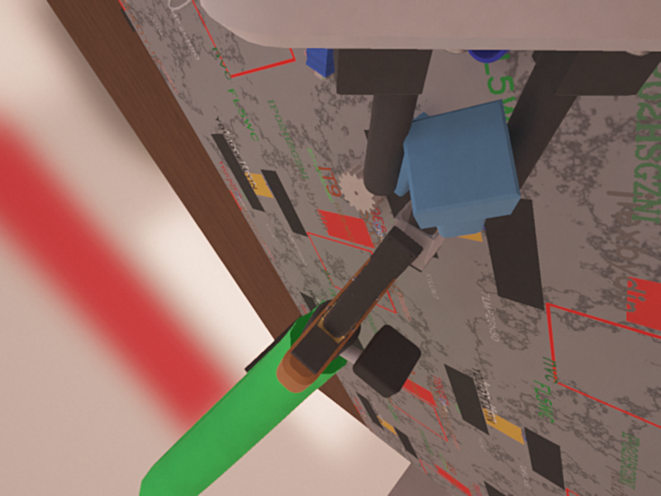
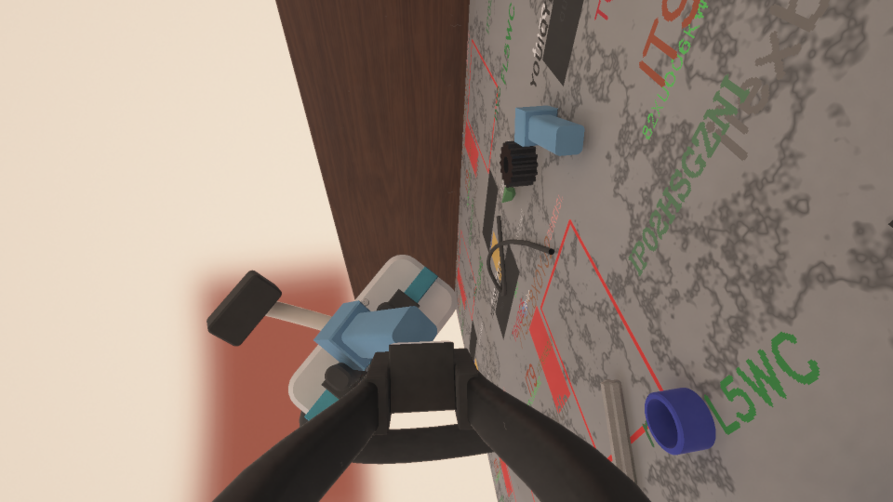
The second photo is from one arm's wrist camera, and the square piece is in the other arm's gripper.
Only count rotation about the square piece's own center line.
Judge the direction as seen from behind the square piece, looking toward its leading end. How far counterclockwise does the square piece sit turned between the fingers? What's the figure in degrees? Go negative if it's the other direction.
5

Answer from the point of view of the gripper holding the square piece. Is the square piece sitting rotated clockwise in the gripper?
no

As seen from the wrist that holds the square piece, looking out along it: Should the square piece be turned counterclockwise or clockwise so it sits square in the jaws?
clockwise

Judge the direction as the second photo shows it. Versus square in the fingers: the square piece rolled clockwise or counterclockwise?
clockwise
